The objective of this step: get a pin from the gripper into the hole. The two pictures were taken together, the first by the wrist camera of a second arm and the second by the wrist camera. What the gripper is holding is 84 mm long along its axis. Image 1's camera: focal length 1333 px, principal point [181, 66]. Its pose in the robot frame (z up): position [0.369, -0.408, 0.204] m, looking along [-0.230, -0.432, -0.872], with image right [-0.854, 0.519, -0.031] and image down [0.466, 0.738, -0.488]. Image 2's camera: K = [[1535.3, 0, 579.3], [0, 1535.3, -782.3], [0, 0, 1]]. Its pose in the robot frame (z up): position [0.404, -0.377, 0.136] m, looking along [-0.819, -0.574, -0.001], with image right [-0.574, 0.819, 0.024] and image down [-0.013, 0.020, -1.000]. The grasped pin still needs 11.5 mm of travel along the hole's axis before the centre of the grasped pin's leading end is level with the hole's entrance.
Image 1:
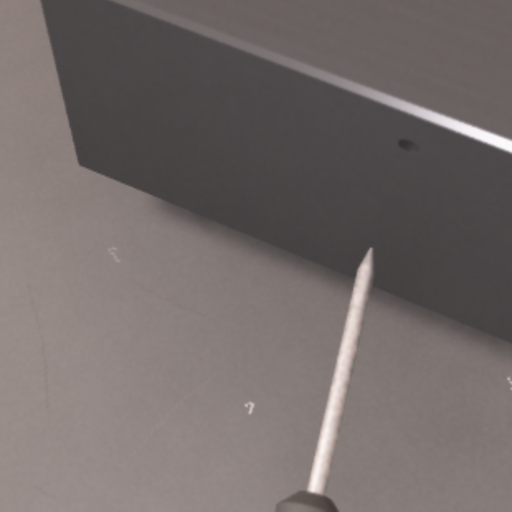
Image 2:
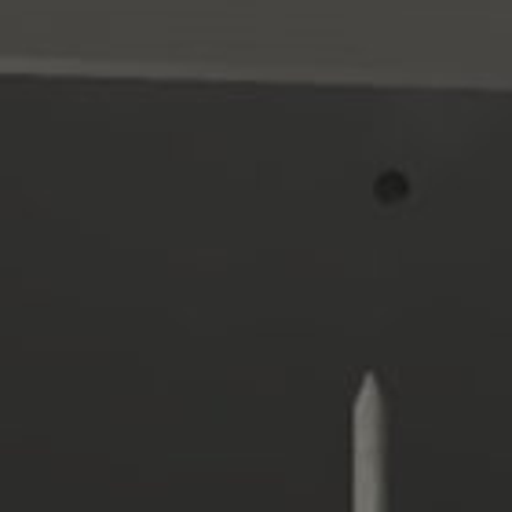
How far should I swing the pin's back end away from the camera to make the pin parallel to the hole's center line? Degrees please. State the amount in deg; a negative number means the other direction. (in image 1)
1
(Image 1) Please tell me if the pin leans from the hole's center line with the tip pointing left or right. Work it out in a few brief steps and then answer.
Tip at [371, 248]
20 mm back along its center line: [334, 411]
If it were straight, that would be at [307, 402]
The difference has a component of 28.1 px right
At about 9.18 px/mm, that's 28.1 / 9.18 = 3.1 mm
Its back end leans asin(3.1 / 20) = 9° that way, so its tip points left
Answer: left
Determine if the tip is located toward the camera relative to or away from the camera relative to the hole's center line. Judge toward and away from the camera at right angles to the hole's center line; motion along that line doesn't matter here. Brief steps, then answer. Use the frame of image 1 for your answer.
Image 1: tip at [371, 248], hole at [408, 146]
Image 2: tip at [370, 375], hole at [391, 187]
Let g be the gap along the axis, d the offset away from image 1's camera, and s the offset to the right in image 1
s ≈ 0.6 mm
In image 1 it looks 12.8 mm out along the axis: 0.89 g + 0.45 d = 12.8
In image 2 it looks 10.9 mm out along the axis: 0.54 g + 0.83 d - 0.11 s = 10.9
Solving: g = 11.5 mm, d = 5.7 mm
Answer: away
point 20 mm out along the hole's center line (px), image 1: [347, 294]
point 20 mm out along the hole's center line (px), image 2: [347, 387]
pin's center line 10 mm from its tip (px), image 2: [370, 492]
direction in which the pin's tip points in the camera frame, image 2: [-0.14, 0.01, 0.99]
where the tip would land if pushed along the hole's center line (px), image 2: [393, 261]
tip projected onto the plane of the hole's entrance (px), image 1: [405, 167]
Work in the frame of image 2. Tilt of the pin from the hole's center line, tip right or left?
left
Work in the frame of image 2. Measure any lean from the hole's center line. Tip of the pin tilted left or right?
Left
